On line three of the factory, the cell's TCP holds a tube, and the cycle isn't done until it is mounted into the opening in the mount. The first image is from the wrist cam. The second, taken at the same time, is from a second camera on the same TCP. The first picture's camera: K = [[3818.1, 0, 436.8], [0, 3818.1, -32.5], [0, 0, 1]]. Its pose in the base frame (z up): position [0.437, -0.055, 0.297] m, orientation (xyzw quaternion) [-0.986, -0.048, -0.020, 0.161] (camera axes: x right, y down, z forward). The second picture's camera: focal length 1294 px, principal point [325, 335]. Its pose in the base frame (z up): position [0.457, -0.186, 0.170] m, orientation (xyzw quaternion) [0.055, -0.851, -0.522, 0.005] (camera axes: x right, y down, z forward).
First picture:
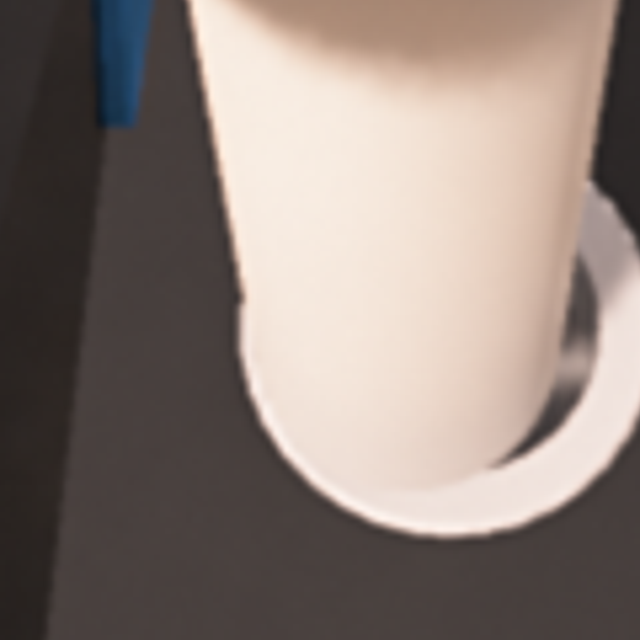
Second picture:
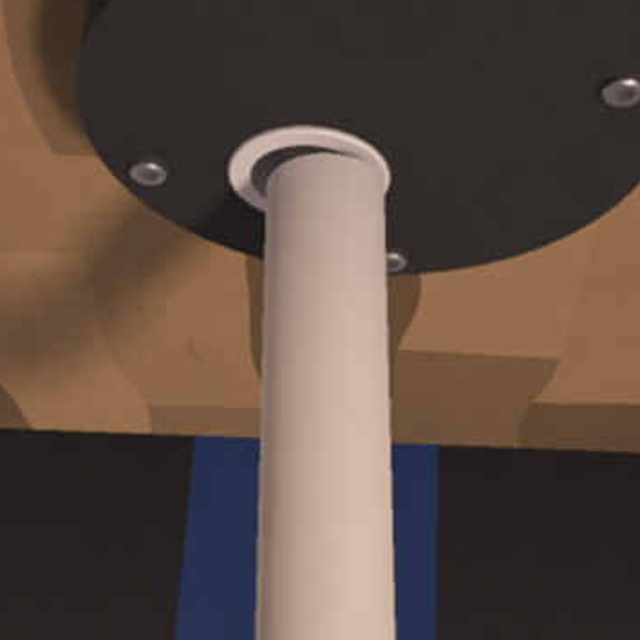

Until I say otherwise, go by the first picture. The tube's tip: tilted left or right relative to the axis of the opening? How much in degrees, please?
right, 3 degrees
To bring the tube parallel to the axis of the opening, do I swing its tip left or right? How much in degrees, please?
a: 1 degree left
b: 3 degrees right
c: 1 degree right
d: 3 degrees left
d
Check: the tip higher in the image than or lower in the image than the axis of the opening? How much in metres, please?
lower, 0.0018 m
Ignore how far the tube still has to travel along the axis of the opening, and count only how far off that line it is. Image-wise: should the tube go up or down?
Up
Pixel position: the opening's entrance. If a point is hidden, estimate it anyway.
[450, 325]
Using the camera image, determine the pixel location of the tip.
[407, 342]
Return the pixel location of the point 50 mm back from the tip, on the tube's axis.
[405, 143]
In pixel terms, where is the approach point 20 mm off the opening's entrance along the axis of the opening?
[468, 254]
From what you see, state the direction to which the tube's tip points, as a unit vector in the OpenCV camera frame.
[-0.01, 0.31, 0.95]
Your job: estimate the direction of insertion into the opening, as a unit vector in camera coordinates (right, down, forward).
[-0.05, 0.31, 0.95]
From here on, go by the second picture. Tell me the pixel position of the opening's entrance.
[308, 179]
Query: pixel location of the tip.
[325, 187]
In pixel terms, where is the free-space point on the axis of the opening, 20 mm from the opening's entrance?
[302, 277]
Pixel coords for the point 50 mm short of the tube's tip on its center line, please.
[325, 454]
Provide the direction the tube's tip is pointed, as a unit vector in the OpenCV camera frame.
[0.00, -0.89, 0.46]
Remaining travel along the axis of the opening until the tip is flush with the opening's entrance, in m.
0.0027 m
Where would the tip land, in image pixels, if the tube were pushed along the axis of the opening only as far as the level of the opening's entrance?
[326, 174]
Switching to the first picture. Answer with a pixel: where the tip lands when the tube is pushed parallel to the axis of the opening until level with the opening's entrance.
[405, 350]
